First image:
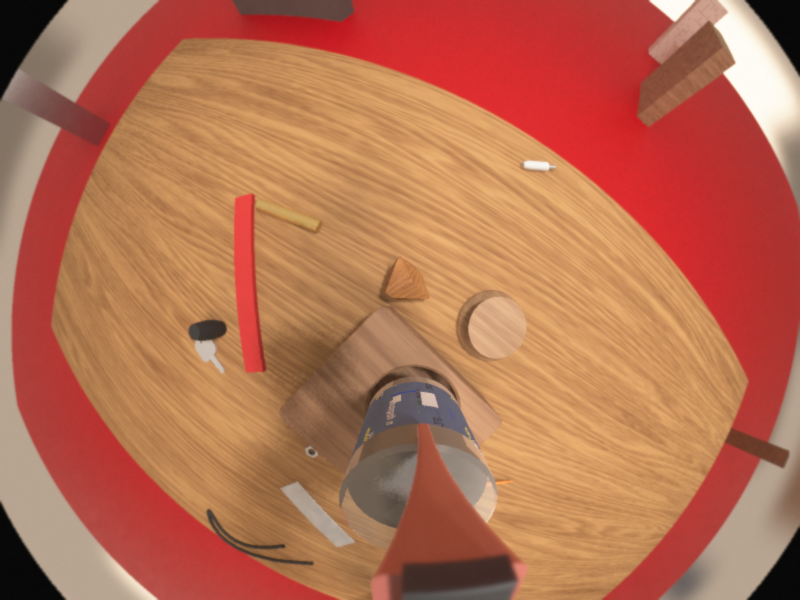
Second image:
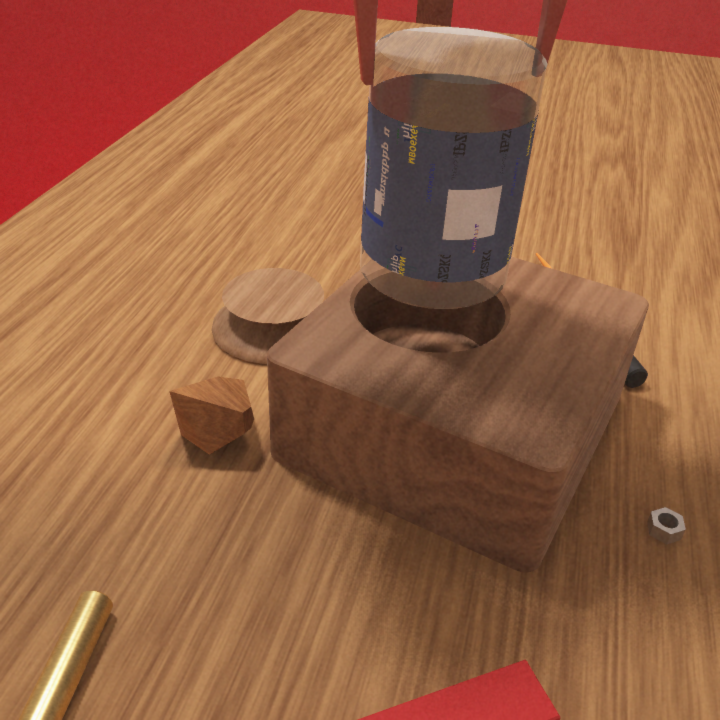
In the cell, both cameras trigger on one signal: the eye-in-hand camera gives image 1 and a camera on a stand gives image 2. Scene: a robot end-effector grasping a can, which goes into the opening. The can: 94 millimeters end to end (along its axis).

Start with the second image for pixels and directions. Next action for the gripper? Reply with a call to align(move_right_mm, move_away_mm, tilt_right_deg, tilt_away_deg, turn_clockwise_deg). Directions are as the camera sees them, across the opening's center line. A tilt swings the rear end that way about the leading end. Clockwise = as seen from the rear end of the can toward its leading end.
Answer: align(0.3, 0.1, 0, 0, 0)

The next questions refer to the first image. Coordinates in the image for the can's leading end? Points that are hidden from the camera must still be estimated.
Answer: [413, 419]

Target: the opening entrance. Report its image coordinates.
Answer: [413, 410]

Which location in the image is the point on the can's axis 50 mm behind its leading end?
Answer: [415, 456]

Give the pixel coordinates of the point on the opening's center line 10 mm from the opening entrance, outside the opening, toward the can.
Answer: [413, 415]

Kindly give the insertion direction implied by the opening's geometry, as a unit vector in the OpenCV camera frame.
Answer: [0.00, 0.00, 1.00]

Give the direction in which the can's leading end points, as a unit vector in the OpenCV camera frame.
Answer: [0.00, -0.01, 1.00]

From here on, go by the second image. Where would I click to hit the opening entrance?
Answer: [429, 304]

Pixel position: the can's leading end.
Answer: [433, 270]

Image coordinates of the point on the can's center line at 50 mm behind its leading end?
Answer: [445, 163]

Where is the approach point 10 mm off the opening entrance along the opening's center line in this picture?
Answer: [432, 285]

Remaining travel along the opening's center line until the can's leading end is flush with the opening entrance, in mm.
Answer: 18 mm

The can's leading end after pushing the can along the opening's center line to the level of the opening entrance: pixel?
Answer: [429, 304]

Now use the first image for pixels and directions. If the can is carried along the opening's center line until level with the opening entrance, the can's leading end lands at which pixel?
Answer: [413, 410]
